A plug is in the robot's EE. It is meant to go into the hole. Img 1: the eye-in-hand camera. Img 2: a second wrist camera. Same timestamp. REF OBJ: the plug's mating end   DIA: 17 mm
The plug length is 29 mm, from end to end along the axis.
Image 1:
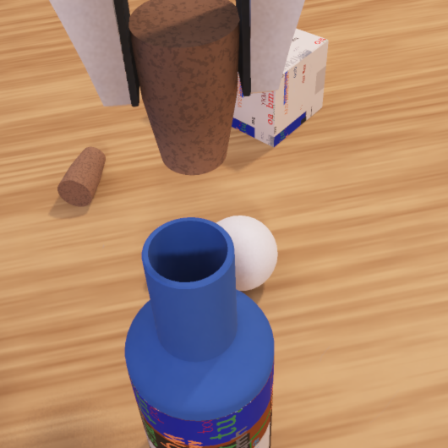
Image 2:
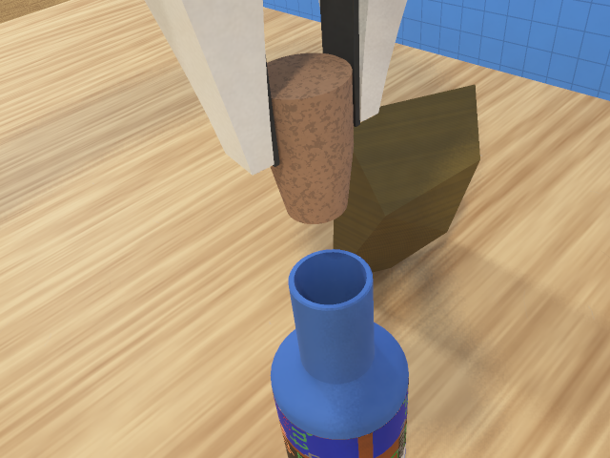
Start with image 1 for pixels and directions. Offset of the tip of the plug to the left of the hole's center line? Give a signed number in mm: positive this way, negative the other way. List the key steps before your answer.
Lower end at (193, 152), hole at (187, 250)
Gap along the axis ≈ 25.8 mm
Pushed straight in, it lands at (202, 240)
Its miss has a component of 15.4 px to the right
Scale that way ≈ 4.49 px/mm
Offset = 15.4 / 4.49 = 3.4 mm
Final answer: -3.4
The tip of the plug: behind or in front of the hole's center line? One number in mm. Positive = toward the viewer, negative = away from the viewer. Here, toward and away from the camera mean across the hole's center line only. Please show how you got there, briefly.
Image 1: lower end at (193, 152), hole at (187, 250)
Image 2: lower end at (316, 204), hole at (330, 277)
Let g be the gap along the axis, d the offset away from image 1's camera, and s the offset to the right in image 1
s ≈ 3.4 mm
In image 1 it looks 18.5 mm out along the axis: 0.65 g + 0.76 d - 0.02 s = 18.5
In image 2 it looks 15.2 mm out along the axis: 0.7 g - 0.58 d - 0.43 s = 15.2
Solving: g = 25.8 mm, d = 2.4 mm
Final answer: -2.4
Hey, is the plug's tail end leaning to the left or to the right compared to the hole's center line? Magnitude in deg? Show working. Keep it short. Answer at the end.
Lower end at (193, 152)
20 mm back along its center line: (187, 64)
If it were straight, that would be at (185, 63)
The difference has a component of 1.7 px to the right
At about 5.85 px/mm, that's 1.7 / 5.85 = 0.3 mm
Its tail end leans asin(0.3 / 20) = 1° that way, so its lower end points to the left
Final answer: 1° right
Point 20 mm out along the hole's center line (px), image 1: (179, 184)
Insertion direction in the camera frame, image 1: [0.08, 0.72, 0.69]
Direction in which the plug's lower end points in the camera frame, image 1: [0.07, 0.71, 0.70]
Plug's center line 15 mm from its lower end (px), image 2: (308, 142)
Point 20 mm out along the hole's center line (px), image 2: (324, 213)
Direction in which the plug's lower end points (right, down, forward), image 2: [0.12, 0.76, 0.64]
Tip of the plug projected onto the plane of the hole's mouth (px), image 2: (325, 289)
